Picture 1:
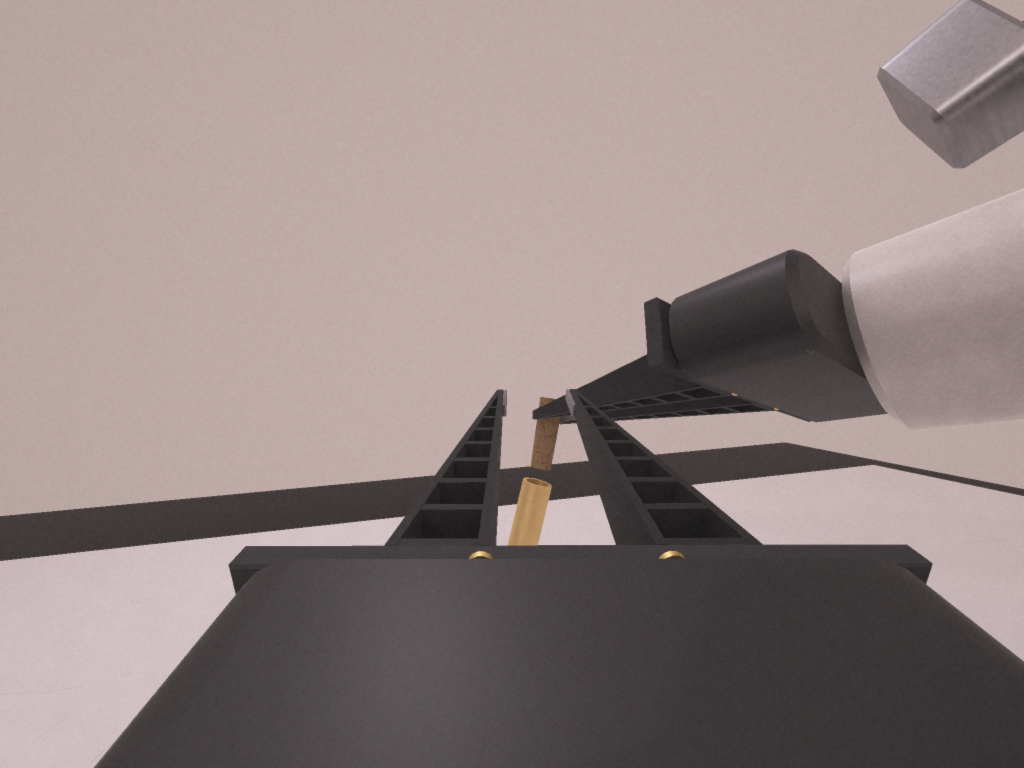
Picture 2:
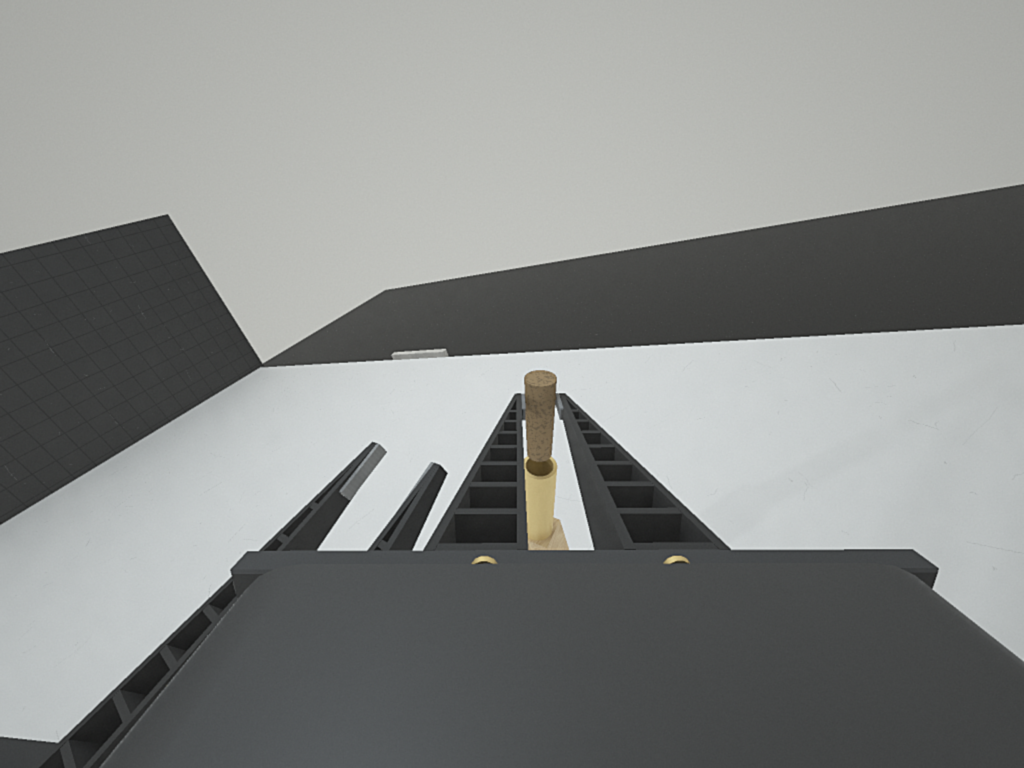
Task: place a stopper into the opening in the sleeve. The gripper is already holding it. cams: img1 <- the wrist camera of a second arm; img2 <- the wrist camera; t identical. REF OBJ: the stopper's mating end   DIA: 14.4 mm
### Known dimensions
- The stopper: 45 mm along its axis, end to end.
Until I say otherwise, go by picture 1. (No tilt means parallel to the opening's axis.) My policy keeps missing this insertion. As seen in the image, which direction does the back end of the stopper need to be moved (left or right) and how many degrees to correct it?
Right, 4 degrees
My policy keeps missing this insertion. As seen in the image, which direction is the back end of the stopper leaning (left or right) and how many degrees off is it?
Left, 4 degrees
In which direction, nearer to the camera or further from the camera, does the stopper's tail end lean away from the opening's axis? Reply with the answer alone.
further
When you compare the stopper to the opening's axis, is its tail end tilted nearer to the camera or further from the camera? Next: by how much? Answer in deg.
4 deg further
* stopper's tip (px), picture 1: (540, 468)
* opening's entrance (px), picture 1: (537, 482)
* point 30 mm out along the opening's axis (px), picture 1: (548, 437)
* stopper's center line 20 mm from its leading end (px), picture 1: (545, 437)
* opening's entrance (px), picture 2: (539, 465)
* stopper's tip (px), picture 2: (539, 453)
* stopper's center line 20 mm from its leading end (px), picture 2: (539, 422)
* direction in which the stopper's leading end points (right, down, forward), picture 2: [0.02, 0.86, 0.51]
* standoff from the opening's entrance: 9 mm
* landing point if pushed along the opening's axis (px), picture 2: (538, 465)
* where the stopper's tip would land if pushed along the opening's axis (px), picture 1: (537, 482)
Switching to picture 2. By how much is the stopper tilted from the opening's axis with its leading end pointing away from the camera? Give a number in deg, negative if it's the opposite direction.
-6
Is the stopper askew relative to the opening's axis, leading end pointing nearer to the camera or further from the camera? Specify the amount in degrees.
6 deg nearer
